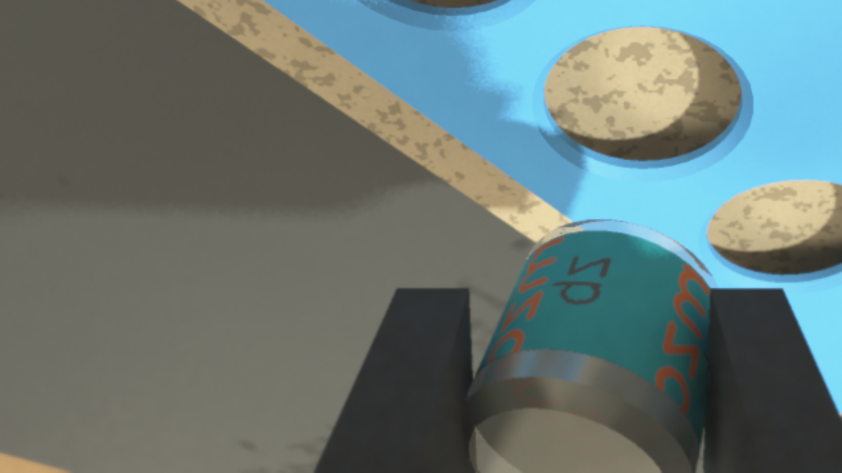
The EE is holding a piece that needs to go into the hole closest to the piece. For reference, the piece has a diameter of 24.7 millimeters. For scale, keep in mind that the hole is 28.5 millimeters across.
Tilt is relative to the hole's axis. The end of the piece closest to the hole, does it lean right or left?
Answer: It leans right.

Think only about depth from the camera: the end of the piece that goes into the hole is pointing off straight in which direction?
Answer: Away from the camera

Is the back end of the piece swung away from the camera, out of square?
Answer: No

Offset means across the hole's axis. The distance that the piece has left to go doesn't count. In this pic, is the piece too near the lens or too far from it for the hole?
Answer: Too far

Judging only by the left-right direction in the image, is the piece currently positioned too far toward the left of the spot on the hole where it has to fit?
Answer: Yes

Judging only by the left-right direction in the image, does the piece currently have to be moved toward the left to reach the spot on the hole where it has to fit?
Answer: No

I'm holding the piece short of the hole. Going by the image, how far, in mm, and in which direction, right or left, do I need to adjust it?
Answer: 1.7 mm, right
